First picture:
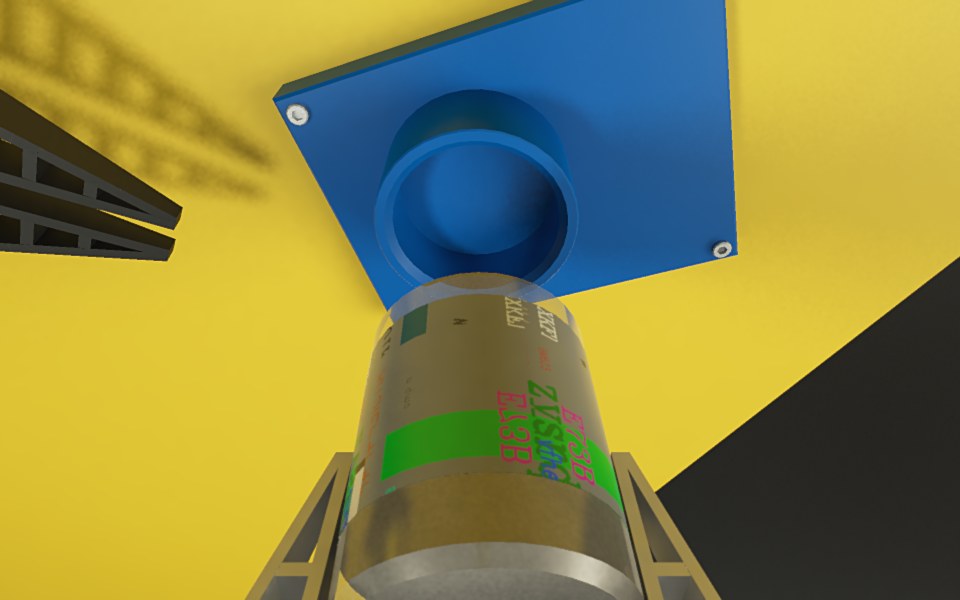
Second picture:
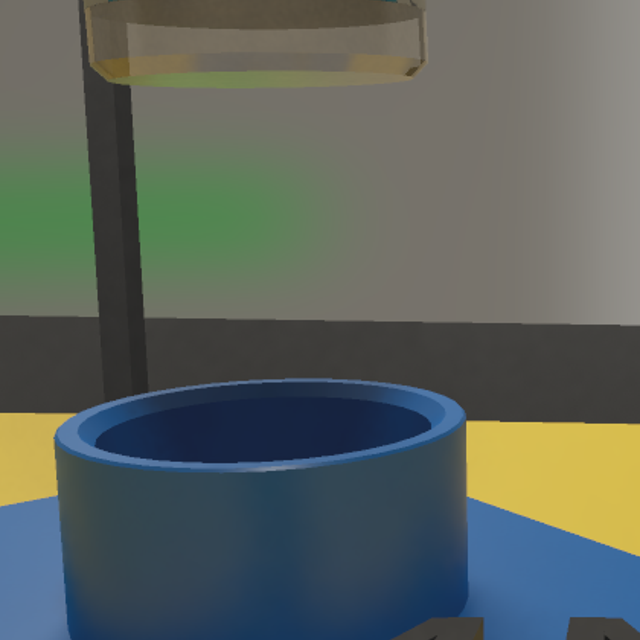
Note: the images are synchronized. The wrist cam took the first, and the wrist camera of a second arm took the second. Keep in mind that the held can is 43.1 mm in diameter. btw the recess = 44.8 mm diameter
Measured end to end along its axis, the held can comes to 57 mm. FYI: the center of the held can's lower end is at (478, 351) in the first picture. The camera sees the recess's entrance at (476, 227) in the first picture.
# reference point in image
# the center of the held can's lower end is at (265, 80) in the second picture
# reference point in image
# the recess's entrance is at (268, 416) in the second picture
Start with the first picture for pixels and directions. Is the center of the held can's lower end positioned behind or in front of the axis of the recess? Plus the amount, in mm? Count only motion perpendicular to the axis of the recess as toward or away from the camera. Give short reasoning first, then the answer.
The first picture: leading end at (478, 351), recess at (476, 227)
The second picture: leading end at (265, 80), recess at (268, 416)
Let g be the gap along the axis, d the offset away from the first picture's camera, and s the offset to the right in the first picture
s ≈ 1.0 mm
In the first picture it looks 25.6 mm out along the axis: 0.53 g + 0.85 d = 25.6
In the second picture it looks 44.8 mm out along the axis: 0.98 g + 0.04 d + 0.22 s = 44.8
Solving: g = 45.4 mm, d = 1.8 mm
=> 1.8 mm behind
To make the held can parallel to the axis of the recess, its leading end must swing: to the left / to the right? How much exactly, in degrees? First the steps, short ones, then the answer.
Leading end at (478, 351)
50 mm back along its center line: (485, 589)
If it were straight, that would be at (474, 593)
The difference has a component of 10.2 px to the right
At about 6.98 px/mm, that's 10.2 / 6.98 = 1.5 mm
Its tail end leans asin(1.5 / 50) = 2° that way, so its leading end points to the left
=> 2° right
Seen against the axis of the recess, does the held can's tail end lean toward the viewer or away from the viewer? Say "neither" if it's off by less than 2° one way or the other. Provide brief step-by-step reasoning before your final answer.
Leading end at (478, 351)
50 mm back along its center line: (485, 589)
If it were straight, that would be at (474, 593)
The difference has a component of 3.9 px toward the viewer
At about 3.27 px/mm, that's 3.9 / 3.27 = 1.2 mm
Its tail end leans asin(1.2 / 50) = 1° that way, so its leading end points away from the viewer
=> neither
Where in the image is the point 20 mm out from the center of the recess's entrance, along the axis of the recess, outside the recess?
(475, 272)
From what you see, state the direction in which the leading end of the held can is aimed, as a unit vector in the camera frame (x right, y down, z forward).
[-0.03, -0.62, 0.79]
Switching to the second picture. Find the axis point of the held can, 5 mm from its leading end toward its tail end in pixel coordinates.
(262, 41)
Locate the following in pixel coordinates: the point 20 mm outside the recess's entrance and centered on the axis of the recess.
(262, 273)
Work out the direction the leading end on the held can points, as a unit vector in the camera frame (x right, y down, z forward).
[0.02, 0.99, 0.16]
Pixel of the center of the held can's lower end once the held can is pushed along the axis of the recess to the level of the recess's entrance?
(279, 414)
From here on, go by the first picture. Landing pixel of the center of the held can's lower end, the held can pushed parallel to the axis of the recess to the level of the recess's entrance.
(479, 232)
